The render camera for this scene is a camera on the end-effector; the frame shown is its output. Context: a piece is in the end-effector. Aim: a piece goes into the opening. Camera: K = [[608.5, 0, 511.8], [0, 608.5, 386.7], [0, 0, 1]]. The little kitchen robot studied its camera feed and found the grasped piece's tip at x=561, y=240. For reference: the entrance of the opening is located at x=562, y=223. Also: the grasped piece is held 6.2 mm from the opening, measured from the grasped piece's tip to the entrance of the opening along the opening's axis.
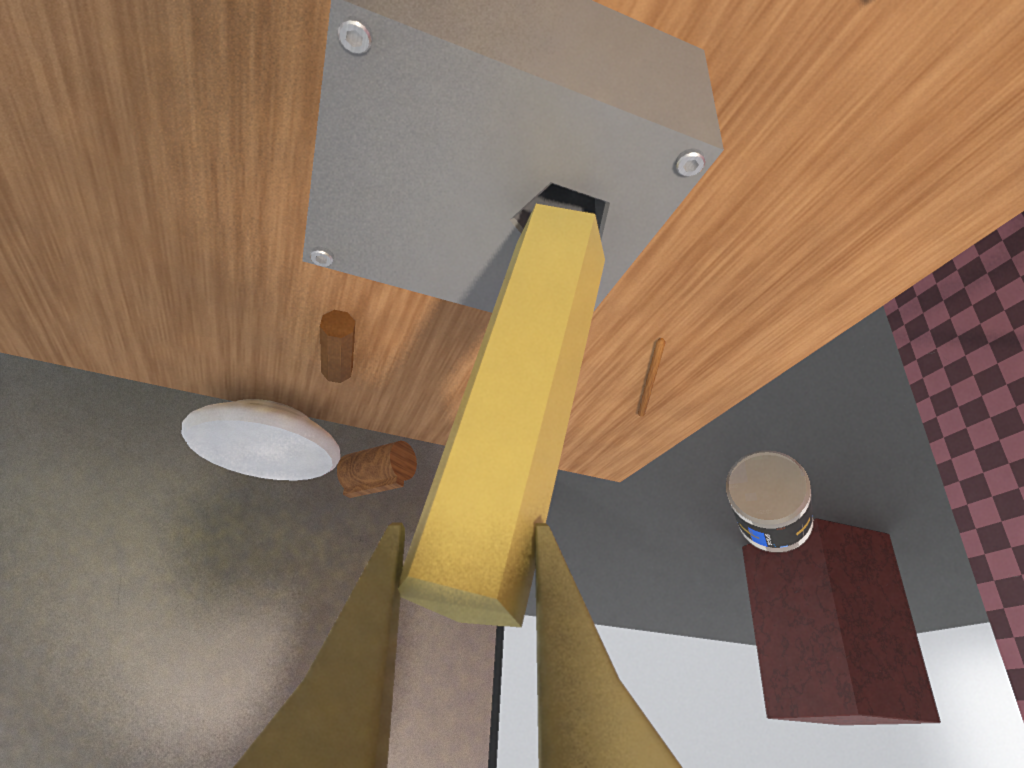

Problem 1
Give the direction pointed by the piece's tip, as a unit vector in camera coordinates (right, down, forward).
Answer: [0.24, -0.80, 0.55]
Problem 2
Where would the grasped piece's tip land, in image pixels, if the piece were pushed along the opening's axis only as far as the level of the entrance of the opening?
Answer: x=562, y=223
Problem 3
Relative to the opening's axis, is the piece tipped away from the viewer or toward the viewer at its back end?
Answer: Toward
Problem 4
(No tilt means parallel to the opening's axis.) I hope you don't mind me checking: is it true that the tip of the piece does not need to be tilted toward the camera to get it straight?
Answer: No
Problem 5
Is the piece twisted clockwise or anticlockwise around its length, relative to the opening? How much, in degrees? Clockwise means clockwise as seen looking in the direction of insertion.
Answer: 20° anticlockwise
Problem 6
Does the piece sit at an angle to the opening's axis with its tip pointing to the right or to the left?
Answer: Right
